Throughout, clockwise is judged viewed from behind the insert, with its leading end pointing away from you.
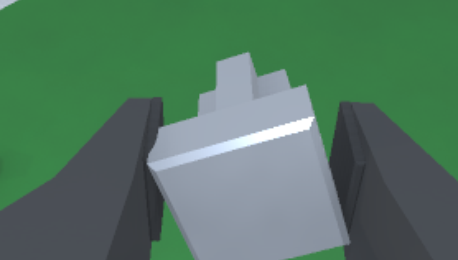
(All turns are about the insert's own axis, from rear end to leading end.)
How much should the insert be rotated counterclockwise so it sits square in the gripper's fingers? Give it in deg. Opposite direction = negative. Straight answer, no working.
-20
